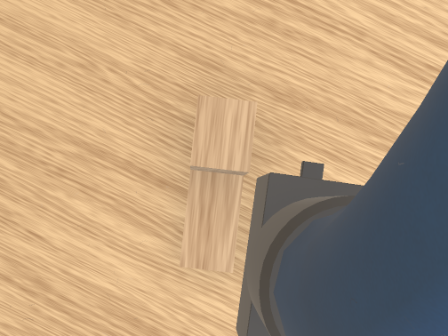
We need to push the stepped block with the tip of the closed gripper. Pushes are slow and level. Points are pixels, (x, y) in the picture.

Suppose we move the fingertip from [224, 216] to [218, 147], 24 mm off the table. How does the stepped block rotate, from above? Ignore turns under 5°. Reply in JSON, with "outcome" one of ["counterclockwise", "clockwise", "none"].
{"outcome": "none"}
